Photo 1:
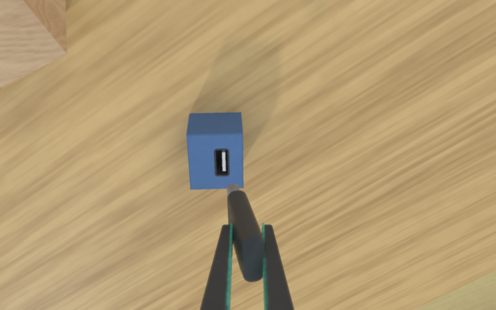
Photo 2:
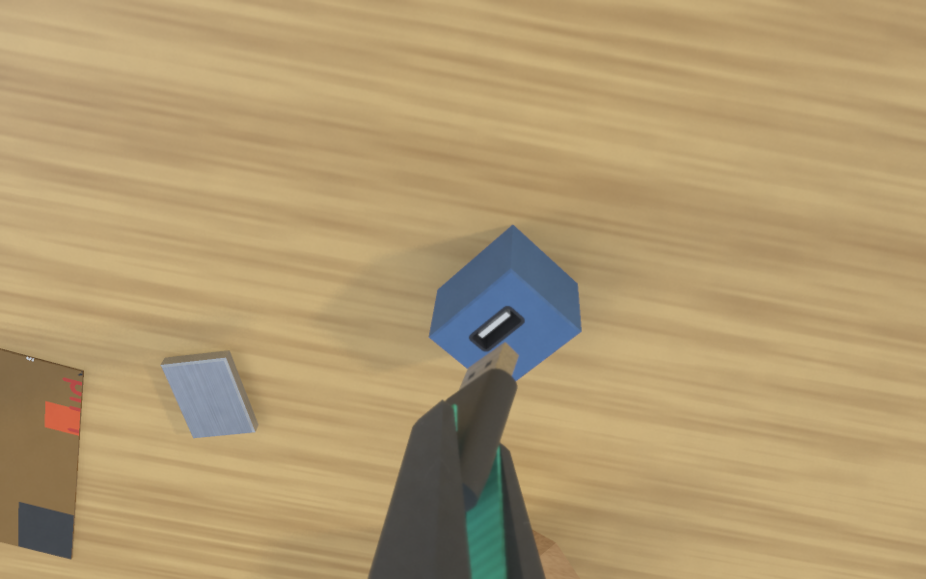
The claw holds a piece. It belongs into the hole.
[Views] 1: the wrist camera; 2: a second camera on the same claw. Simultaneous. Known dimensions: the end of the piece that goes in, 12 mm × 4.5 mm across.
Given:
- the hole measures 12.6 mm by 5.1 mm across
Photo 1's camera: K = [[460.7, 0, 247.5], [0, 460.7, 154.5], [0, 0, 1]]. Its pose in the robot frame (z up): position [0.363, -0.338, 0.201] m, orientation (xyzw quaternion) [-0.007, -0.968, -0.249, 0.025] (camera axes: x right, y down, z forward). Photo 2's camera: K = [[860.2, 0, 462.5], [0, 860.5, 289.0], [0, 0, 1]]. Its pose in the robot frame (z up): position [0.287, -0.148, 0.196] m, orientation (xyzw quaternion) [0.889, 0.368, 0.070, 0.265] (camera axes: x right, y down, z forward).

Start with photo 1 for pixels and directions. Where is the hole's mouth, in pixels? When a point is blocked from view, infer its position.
[221, 162]

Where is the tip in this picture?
[232, 197]

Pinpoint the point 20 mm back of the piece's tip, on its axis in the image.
[240, 221]

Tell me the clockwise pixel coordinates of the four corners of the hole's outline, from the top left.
[215, 150], [227, 150], [227, 174], [216, 175]

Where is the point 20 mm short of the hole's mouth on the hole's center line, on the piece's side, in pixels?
[221, 187]

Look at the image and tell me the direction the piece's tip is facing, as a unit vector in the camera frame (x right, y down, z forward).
[-0.18, -0.36, 0.91]

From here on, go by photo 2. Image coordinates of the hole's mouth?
[496, 329]

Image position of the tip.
[493, 361]

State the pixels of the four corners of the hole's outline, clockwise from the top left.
[471, 337], [507, 307], [522, 320], [485, 350]

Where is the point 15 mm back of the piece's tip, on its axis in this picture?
[477, 403]

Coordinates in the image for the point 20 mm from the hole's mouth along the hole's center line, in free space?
[493, 379]

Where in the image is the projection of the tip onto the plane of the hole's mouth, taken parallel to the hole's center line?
[496, 308]

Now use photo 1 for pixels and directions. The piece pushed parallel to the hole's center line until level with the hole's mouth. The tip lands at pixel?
[231, 170]

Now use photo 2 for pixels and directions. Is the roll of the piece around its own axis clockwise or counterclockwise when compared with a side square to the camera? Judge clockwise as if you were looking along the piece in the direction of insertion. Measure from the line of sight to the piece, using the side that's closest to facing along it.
Clockwise

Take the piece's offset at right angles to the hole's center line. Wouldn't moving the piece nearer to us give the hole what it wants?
No

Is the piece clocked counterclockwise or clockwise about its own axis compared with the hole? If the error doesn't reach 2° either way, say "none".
none

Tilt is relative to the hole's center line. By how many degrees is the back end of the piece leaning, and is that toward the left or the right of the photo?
10.3°, toward the left.

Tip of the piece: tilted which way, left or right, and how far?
10.3° to the right

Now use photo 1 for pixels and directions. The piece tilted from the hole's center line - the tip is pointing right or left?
Left

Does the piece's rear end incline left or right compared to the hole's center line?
Right
